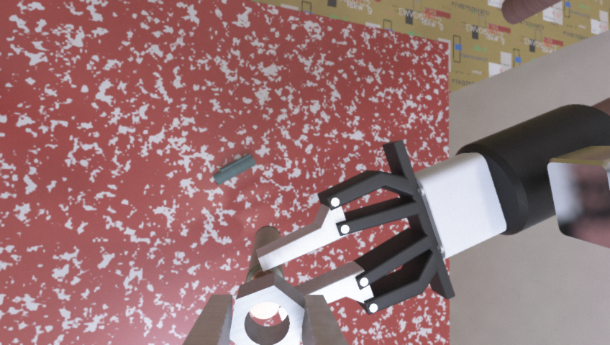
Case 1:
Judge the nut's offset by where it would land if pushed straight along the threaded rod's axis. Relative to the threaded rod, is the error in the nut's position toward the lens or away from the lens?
Toward the lens
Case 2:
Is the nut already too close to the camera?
Yes
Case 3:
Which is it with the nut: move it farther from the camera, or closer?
Move it farther from the camera, 8 mm.
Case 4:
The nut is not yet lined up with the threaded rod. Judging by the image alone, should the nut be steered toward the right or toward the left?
Toward the left
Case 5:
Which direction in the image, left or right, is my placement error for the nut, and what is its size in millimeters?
Right, 2 mm
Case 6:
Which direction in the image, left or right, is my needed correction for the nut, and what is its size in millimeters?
Left, 2 mm
